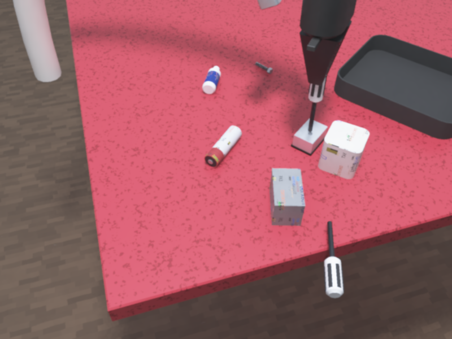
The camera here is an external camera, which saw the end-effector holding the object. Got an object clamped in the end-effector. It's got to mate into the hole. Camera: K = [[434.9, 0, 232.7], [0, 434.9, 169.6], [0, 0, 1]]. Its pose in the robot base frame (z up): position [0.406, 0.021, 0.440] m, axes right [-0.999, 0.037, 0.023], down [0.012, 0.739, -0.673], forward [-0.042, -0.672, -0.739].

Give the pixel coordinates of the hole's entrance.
(310, 133)

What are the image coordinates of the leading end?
(309, 130)

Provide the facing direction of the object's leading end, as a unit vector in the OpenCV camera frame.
[-0.01, 0.73, 0.68]

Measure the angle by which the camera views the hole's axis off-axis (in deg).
48 deg

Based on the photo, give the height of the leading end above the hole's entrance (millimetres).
2.5 mm

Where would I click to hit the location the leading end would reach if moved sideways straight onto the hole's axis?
(310, 132)

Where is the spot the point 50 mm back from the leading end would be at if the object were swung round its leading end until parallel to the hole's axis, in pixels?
(315, 103)

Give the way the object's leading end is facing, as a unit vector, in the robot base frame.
[-0.01, 0.08, -1.00]

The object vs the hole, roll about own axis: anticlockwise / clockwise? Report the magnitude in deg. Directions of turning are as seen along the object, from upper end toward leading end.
Can't tell exactly from this view: somewhere between 28 deg clockwise and 51 deg anticlockwise. I'd look again from closer, or from another side.

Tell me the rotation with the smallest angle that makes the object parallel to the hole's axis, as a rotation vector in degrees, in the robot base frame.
[-5, -1, 0]

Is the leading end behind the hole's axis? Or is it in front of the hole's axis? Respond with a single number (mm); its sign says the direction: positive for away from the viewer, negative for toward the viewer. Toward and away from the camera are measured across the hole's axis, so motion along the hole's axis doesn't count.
2.7

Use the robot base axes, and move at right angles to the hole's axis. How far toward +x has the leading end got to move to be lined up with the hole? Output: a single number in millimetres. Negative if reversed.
-0.5
